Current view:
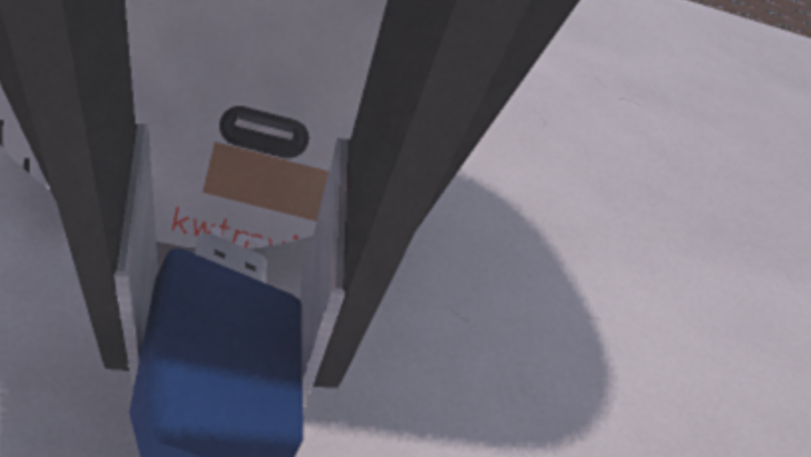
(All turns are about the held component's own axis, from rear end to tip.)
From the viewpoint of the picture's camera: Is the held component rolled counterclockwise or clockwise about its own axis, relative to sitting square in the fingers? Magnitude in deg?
Clockwise, 21 degrees
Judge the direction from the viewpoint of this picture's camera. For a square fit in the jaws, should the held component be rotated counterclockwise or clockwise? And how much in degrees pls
Counterclockwise, 21 degrees
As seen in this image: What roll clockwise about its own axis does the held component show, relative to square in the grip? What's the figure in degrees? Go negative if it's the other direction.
21
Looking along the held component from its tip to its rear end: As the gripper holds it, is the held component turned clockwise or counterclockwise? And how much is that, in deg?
Counterclockwise, 21 degrees
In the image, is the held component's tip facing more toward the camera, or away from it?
Away
